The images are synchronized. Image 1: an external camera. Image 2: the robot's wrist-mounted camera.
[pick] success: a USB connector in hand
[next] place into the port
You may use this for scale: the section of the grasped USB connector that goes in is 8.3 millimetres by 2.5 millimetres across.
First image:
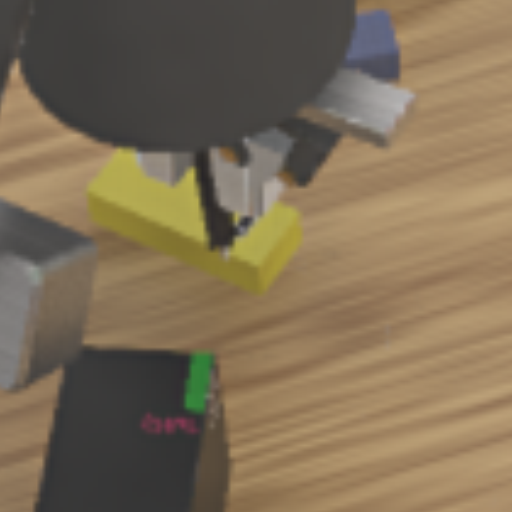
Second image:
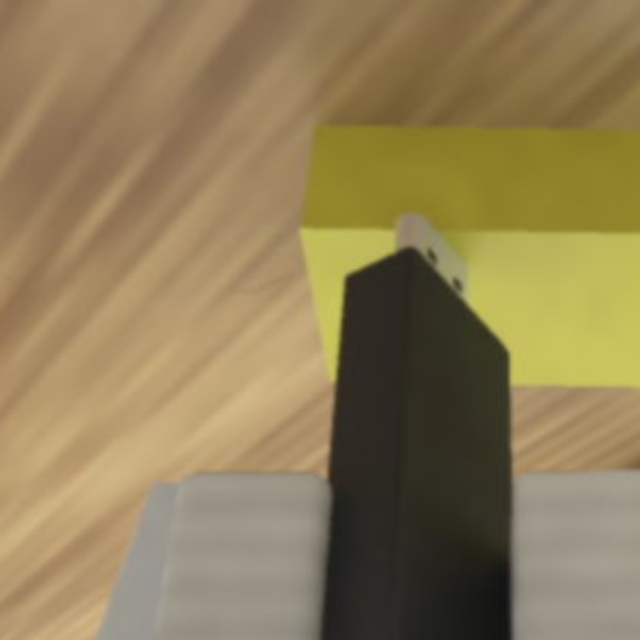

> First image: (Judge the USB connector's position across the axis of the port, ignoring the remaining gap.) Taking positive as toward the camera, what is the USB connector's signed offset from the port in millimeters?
+6 mm
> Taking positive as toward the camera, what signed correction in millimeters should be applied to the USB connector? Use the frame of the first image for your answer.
-6 mm
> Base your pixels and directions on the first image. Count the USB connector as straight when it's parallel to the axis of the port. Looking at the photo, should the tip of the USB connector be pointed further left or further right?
It should be pointed further left.
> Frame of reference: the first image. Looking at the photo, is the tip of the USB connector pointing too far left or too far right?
It's pointing too far right.
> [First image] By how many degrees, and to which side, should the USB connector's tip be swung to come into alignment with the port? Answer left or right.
2 degrees, left
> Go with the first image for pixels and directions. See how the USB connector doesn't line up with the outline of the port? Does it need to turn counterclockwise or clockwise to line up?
clockwise
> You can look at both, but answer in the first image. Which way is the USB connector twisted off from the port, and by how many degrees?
Counterclockwise, 31°
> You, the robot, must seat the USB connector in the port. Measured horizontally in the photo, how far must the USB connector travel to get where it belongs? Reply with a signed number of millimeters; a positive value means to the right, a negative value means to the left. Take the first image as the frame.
+5 mm
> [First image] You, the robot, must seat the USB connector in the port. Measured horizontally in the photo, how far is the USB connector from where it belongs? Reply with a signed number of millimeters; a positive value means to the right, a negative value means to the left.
-5 mm
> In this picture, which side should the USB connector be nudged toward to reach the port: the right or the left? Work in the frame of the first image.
It should be nudged toward the right.
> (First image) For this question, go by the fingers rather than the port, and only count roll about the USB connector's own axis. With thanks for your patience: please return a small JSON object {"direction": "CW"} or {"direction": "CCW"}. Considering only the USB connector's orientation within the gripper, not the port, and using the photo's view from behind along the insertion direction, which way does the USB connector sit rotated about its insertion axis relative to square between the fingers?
{"direction": "CCW"}
